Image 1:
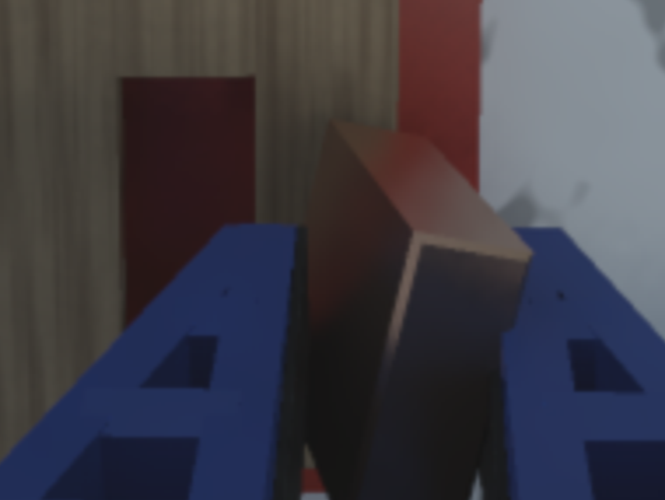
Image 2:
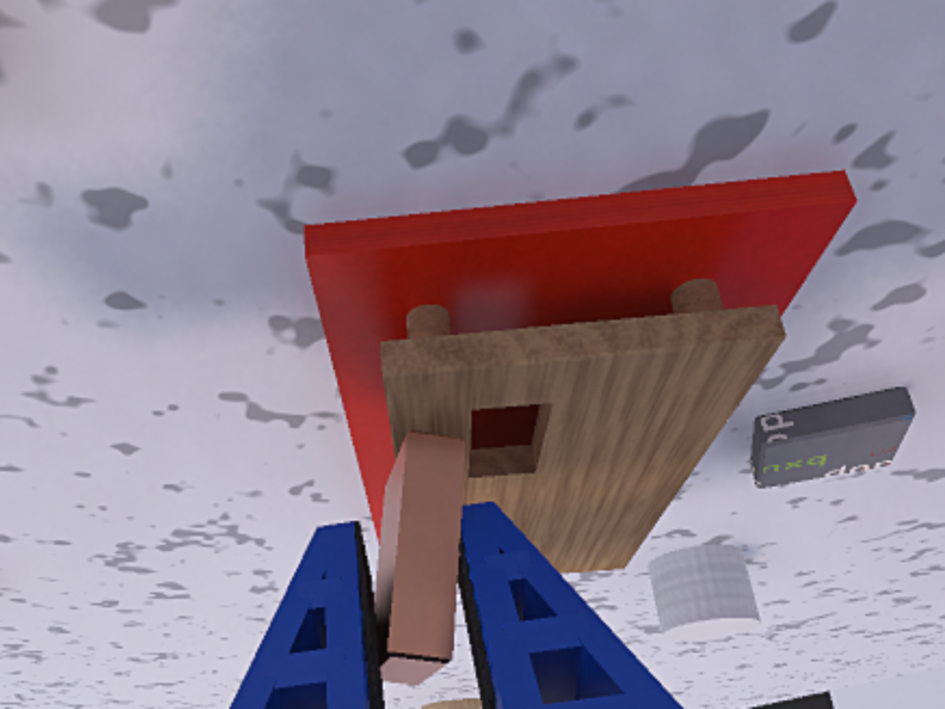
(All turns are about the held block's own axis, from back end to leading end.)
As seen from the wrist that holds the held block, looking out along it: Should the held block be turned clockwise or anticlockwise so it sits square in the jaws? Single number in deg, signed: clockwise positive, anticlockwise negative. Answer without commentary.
-13

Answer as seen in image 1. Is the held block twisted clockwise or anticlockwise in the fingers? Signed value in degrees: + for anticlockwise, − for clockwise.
-13

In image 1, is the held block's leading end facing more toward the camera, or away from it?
Away
